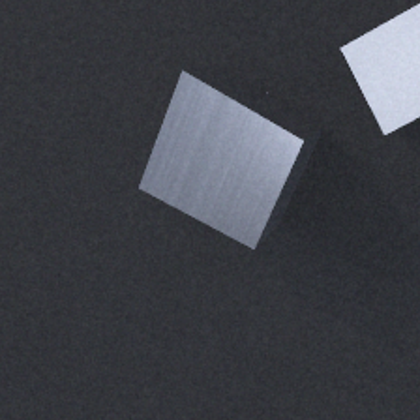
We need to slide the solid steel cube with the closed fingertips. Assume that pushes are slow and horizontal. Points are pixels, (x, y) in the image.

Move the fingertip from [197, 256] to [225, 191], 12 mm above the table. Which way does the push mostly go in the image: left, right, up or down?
up

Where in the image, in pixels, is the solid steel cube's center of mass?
[236, 155]

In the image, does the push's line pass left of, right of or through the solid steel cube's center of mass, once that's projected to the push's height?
Through it

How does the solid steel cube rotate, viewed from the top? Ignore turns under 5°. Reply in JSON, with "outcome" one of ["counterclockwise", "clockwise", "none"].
{"outcome": "none"}
